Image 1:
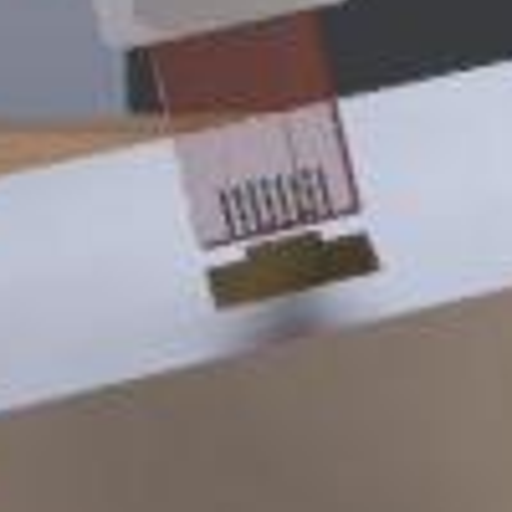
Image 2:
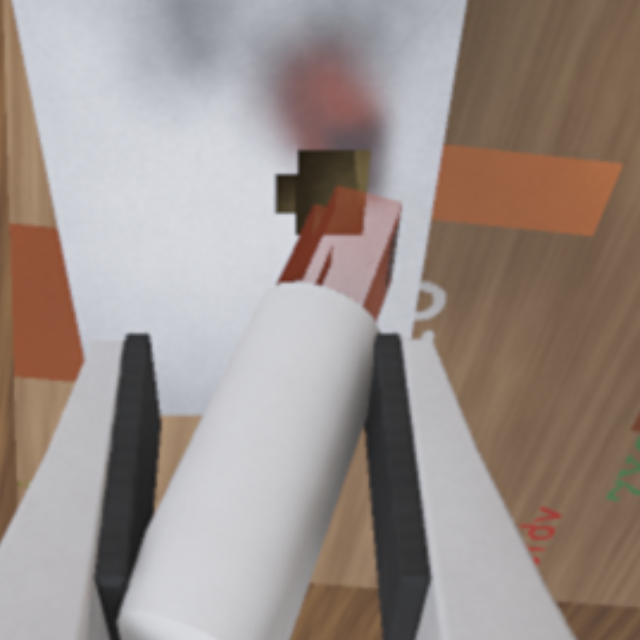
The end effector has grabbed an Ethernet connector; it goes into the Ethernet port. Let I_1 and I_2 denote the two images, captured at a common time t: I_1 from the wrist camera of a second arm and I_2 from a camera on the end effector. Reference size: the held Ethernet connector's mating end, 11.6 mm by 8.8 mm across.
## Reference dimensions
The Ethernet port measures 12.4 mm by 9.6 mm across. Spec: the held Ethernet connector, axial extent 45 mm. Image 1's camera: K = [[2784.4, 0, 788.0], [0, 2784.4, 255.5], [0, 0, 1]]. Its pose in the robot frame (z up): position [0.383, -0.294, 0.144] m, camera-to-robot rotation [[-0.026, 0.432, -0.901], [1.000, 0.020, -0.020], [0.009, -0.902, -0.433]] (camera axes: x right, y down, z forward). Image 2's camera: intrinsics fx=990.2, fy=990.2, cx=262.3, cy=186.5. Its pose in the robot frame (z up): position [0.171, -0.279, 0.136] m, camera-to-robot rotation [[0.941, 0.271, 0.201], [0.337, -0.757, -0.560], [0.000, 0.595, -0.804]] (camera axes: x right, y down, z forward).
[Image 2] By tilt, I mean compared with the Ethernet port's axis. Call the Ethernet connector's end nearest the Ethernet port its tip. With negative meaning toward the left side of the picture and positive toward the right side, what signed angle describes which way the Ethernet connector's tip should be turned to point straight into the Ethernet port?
-20°
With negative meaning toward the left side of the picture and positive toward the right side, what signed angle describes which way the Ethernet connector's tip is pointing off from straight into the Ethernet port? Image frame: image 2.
+20°
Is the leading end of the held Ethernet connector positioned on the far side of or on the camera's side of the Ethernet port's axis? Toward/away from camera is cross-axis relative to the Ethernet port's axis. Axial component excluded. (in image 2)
far side
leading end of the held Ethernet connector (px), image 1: (279,228)
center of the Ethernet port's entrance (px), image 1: (292,270)
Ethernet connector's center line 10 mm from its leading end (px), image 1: (246,93)
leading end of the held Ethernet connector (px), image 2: (366,233)
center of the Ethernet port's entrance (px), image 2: (331,194)
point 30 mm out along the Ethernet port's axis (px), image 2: (349,447)
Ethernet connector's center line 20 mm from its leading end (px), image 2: (301,388)
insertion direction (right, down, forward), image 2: [0.00, -0.69, 0.73]
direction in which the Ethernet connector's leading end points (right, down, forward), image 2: [0.35, -0.65, 0.68]
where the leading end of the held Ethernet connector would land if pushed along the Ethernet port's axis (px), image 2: (362,198)
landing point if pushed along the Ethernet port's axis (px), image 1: (292,290)
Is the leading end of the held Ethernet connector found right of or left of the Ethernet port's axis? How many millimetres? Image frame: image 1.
0.3 mm left
